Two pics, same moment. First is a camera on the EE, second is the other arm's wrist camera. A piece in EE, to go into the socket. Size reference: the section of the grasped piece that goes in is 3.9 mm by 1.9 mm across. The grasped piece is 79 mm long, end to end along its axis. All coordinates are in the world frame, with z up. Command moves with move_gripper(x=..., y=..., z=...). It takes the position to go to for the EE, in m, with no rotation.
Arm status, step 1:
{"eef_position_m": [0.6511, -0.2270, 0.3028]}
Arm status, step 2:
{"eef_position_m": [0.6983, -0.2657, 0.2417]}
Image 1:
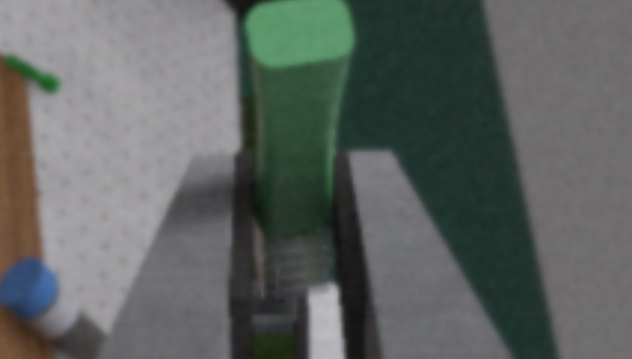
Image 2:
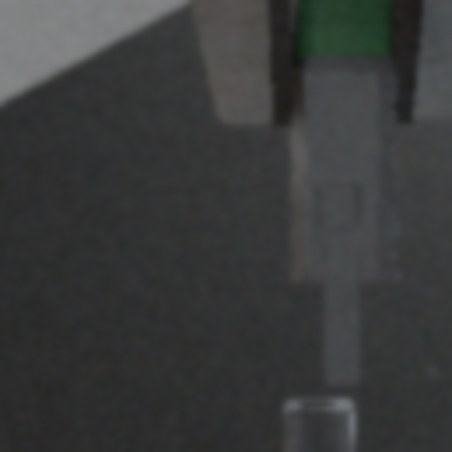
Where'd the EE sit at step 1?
[0.6511, -0.2270, 0.3028]
